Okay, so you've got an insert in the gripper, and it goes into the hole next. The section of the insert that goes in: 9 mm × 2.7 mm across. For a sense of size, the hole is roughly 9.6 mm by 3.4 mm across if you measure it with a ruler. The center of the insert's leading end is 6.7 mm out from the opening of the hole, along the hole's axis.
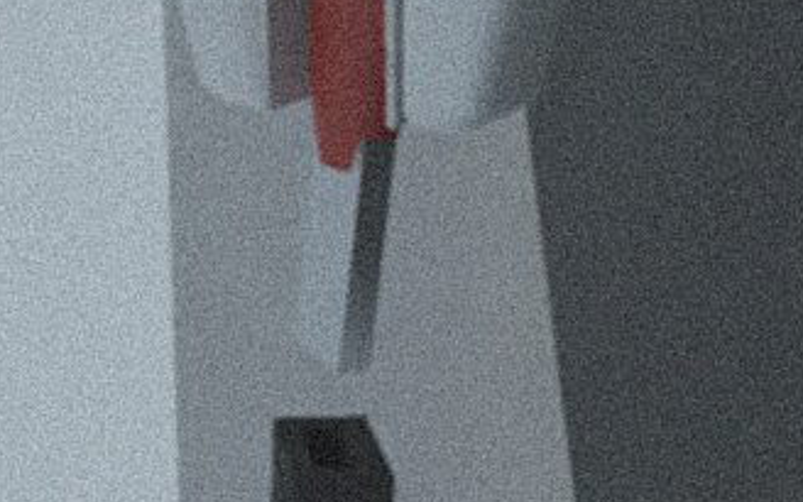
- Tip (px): [330, 355]
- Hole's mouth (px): [331, 445]
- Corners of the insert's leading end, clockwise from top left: [296, 339], [324, 339], [367, 371], [337, 372]
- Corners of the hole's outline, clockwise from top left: [302, 425], [343, 424], [361, 466], [319, 467]
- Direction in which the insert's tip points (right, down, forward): [-0.08, 0.95, 0.29]
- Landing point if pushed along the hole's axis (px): [328, 434]
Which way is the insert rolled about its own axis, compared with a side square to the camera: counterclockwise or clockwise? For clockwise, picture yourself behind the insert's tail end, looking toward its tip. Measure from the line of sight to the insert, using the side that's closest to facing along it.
Counterclockwise
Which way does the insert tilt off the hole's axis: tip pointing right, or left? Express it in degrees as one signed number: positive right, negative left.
-4.4
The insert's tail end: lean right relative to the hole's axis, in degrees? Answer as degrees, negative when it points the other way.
4.4
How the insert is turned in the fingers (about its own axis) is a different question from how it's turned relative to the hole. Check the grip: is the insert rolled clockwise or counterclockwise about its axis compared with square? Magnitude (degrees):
30.1° clockwise
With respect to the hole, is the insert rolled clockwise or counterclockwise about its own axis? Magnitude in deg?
15.1° counterclockwise
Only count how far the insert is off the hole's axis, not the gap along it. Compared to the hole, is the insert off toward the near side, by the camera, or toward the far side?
Toward the far side, 2.7 mm.
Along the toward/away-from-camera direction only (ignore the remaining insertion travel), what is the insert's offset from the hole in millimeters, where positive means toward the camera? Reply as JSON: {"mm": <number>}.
{"mm": -2.7}
